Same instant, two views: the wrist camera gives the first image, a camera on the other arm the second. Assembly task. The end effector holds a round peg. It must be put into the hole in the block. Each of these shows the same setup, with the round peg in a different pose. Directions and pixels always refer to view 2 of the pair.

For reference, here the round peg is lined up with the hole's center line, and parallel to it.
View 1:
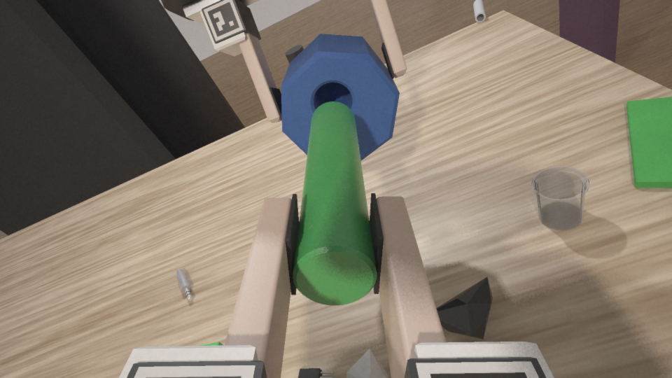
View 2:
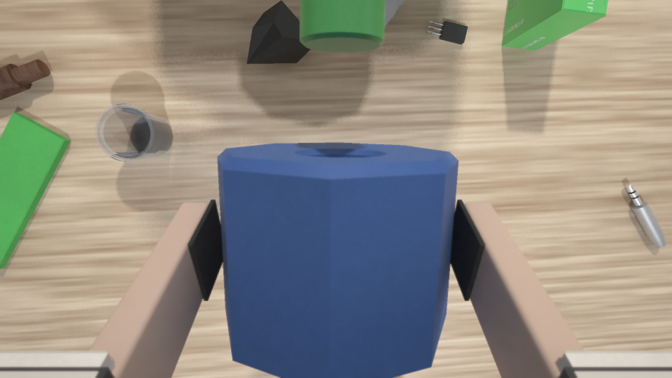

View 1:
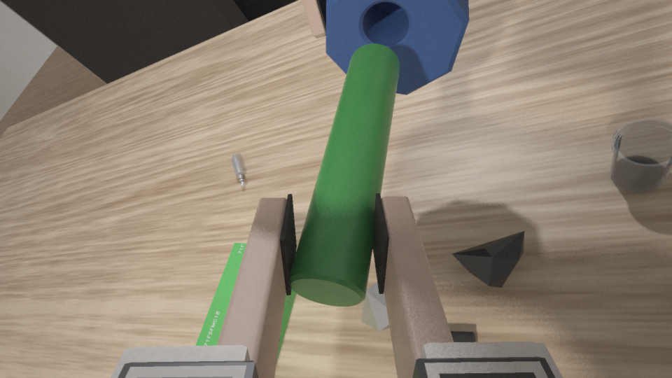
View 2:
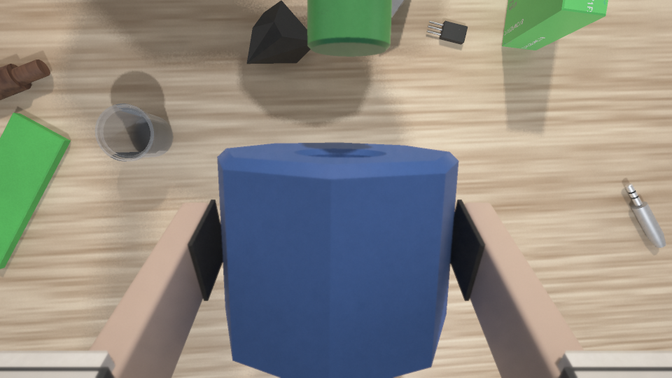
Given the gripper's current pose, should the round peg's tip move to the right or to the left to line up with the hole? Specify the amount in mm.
left, 1.5 mm

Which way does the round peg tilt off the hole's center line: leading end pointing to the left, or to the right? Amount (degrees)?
0 degrees

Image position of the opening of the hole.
[340, 152]

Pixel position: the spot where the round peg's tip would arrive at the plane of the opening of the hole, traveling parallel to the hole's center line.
[346, 152]

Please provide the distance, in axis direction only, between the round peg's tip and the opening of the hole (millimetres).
22.3 mm

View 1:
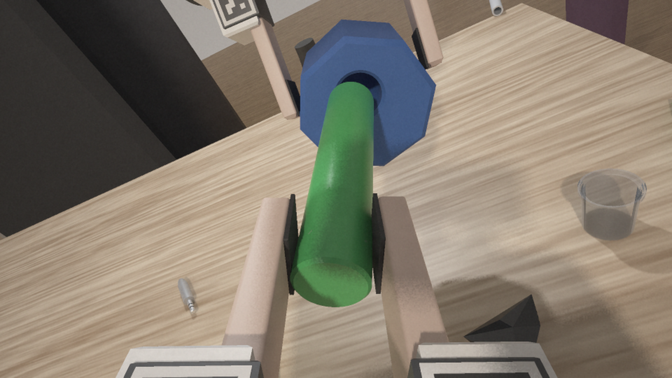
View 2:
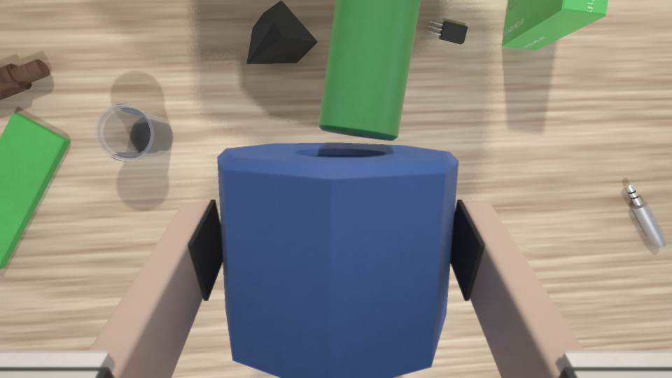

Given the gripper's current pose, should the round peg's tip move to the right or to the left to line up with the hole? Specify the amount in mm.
left, 3.8 mm

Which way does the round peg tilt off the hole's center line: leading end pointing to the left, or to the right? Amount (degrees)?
left, 7 degrees

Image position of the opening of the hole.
[340, 152]

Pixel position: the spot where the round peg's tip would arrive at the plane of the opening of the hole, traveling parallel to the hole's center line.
[357, 152]

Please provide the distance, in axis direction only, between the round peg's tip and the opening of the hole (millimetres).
3.9 mm
